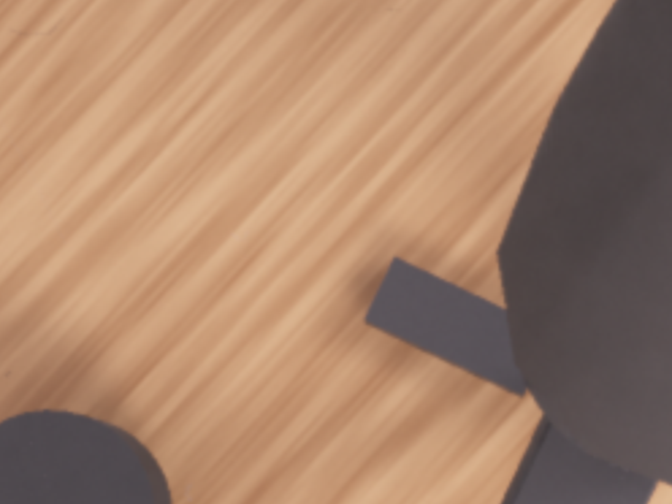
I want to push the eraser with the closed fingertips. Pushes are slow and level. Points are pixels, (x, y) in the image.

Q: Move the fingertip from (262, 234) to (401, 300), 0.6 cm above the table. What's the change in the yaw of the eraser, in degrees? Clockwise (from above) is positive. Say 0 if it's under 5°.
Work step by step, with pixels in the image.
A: In the image, it goes mostly right.
The center of mass is at (459, 327).
The push's line passes through the center of mass.
Pushing right, through the center of mass, slides it with almost no turn.
Answer: 0
